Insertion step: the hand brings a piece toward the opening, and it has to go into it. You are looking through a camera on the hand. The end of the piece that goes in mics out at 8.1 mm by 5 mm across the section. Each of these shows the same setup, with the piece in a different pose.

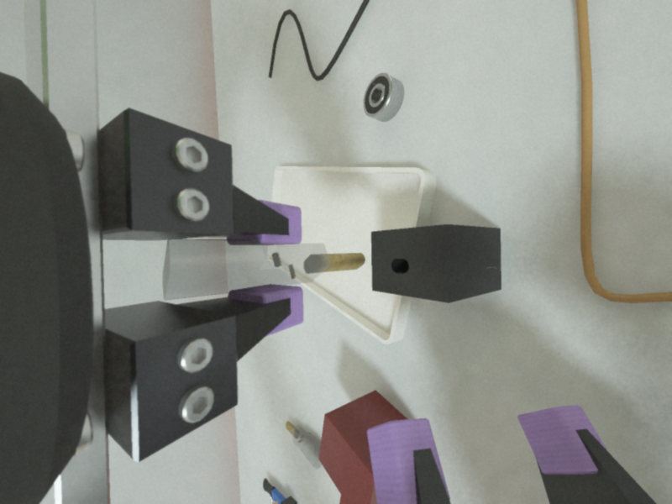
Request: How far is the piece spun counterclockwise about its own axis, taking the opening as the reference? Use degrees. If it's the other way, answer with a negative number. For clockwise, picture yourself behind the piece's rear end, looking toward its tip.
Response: 27.9
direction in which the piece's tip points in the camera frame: [0.79, -0.02, 0.61]

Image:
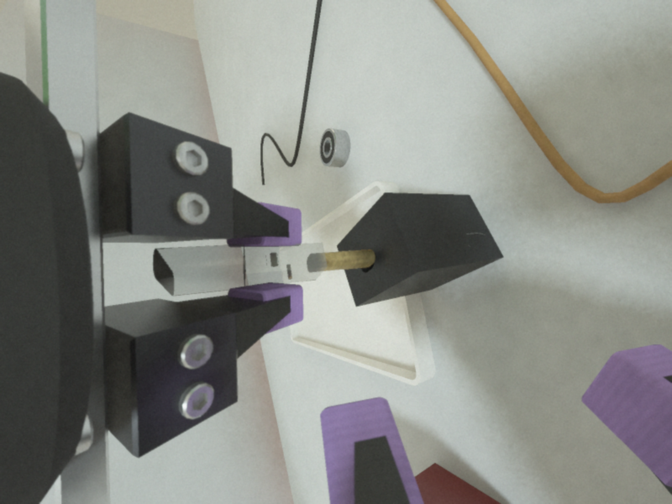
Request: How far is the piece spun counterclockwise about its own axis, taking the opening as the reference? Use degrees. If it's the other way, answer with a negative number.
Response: -2.7
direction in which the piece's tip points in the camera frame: [0.93, -0.06, 0.37]

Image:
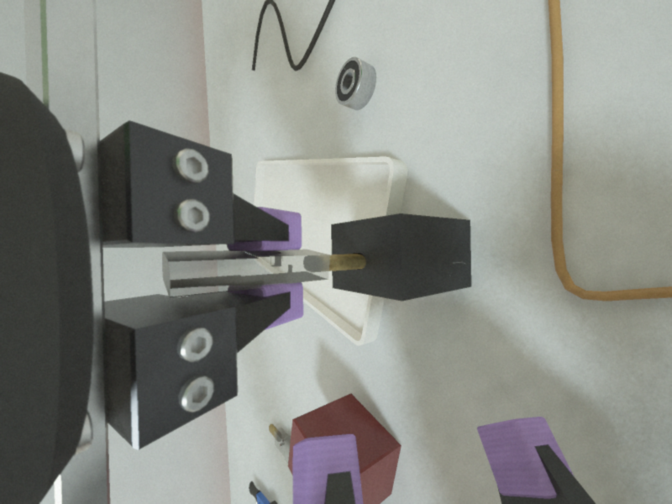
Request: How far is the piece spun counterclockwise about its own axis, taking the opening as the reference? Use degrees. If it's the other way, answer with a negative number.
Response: -7.9
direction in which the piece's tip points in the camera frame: [0.80, -0.02, 0.60]

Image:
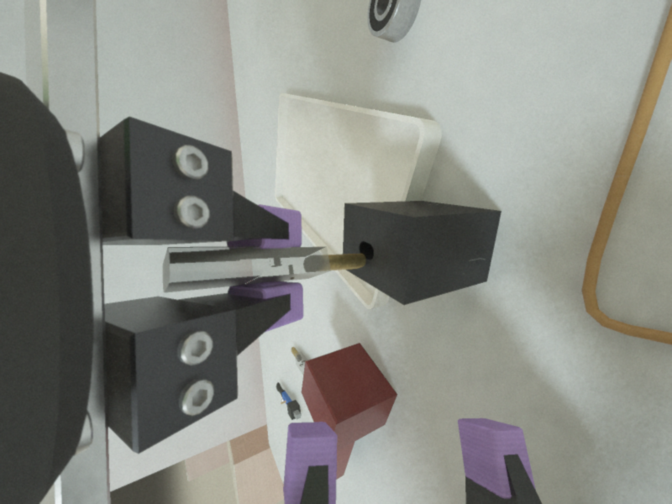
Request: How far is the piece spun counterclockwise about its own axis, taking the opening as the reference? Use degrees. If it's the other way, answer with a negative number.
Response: 29.3
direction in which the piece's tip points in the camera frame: [0.80, -0.02, 0.60]

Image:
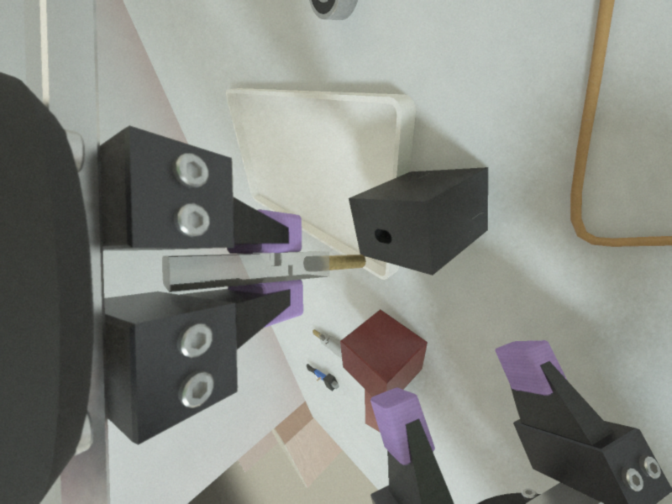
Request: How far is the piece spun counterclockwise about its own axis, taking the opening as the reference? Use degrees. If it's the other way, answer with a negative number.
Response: 11.4
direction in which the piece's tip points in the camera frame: [0.80, -0.02, 0.60]

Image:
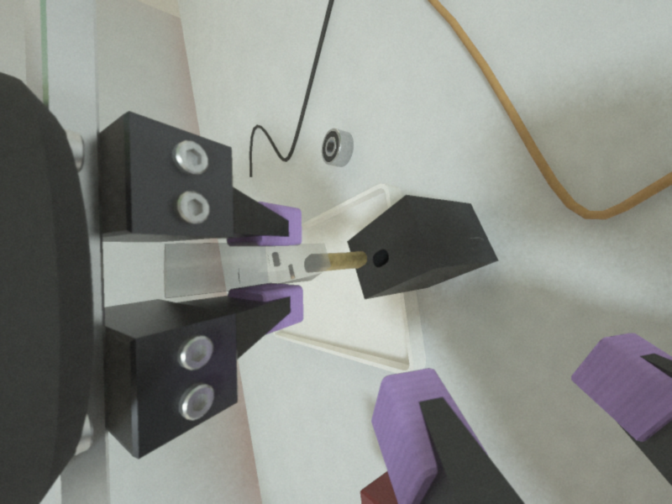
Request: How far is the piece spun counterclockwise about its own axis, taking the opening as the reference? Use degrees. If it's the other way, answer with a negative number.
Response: 0.0
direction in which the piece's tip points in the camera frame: [0.82, -0.04, 0.57]

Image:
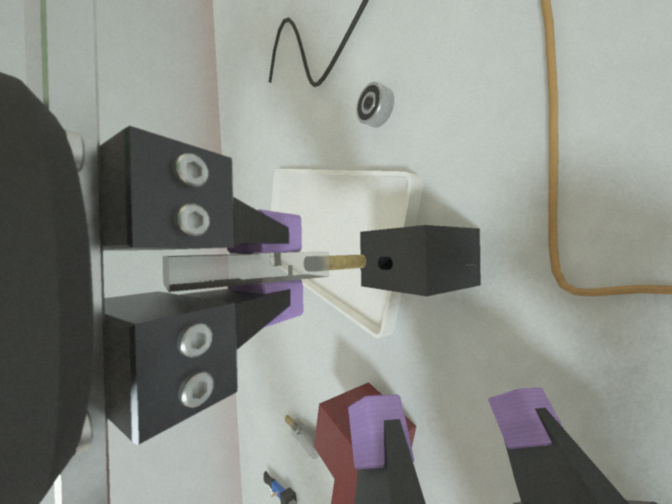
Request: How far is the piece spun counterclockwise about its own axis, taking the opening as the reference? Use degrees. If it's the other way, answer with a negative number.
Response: 0.0
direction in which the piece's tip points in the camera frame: [0.81, -0.02, 0.59]

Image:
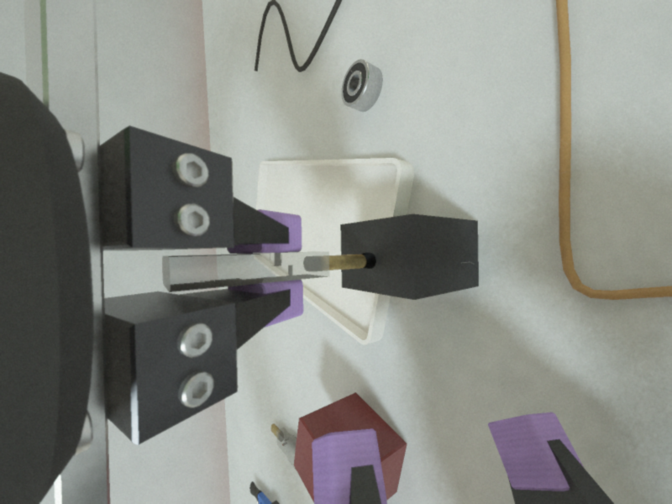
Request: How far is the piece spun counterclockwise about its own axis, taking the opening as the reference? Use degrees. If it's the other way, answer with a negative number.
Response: 0.0
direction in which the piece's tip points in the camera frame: [0.80, -0.02, 0.60]
